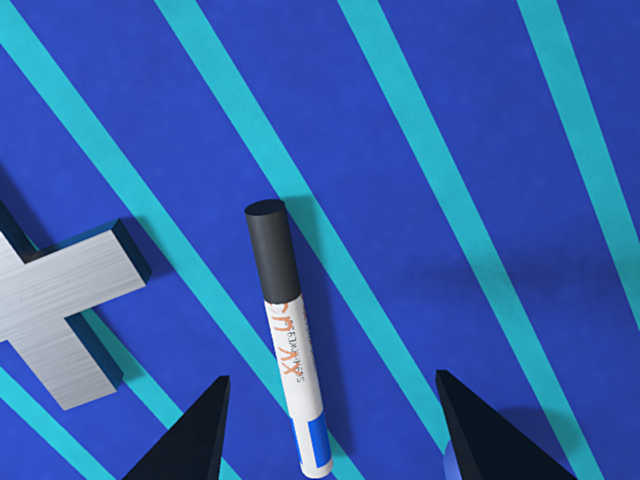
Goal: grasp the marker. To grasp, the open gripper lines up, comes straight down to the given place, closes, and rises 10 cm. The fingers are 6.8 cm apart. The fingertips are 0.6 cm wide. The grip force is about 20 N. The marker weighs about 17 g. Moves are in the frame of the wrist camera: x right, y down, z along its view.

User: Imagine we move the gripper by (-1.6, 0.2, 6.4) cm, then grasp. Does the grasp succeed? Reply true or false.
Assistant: true

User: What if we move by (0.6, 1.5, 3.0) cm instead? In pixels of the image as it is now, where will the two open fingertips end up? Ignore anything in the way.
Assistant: (257, 400) and (434, 395)
